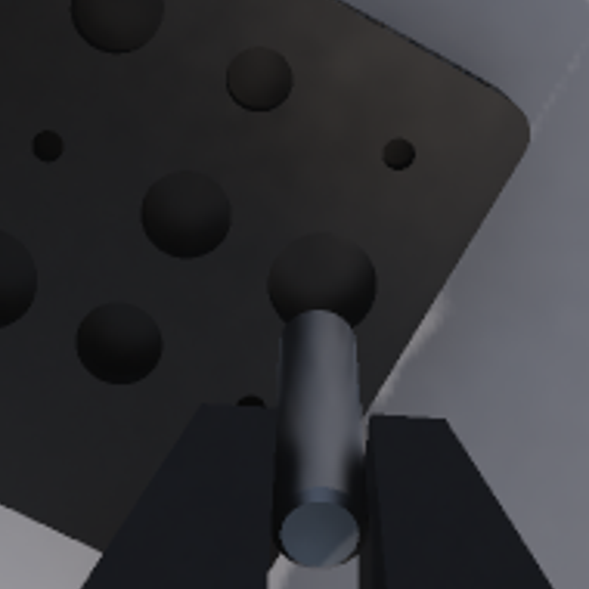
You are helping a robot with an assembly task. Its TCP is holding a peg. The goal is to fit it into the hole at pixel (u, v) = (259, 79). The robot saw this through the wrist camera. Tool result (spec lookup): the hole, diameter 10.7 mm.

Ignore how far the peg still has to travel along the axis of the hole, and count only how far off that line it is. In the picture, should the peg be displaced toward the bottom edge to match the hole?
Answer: No

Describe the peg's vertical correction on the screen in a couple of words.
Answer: Move it up

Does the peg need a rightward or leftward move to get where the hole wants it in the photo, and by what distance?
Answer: Leftward, 8.7 mm

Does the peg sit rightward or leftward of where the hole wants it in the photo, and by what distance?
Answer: Rightward, 8.7 mm

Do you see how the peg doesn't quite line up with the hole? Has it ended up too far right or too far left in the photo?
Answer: It's ended up too far right.

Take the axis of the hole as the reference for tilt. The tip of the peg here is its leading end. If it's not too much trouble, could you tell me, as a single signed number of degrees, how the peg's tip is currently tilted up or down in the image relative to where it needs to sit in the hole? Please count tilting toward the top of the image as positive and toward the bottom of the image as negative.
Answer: +6.4°

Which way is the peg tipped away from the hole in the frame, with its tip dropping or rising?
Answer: rising

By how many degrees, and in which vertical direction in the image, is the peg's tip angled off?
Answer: 6.4° up
